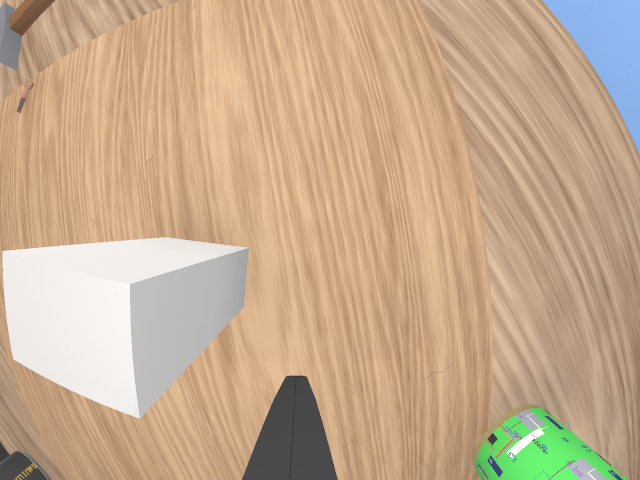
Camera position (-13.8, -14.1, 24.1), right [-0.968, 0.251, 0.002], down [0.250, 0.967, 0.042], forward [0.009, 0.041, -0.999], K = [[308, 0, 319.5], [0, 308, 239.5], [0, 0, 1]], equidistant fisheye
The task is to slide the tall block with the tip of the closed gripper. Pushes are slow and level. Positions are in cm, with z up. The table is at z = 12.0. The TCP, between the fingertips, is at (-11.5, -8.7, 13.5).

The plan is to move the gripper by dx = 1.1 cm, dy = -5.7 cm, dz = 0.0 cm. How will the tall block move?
It slides, and turns counterclockwise by about 35° (seen from above).
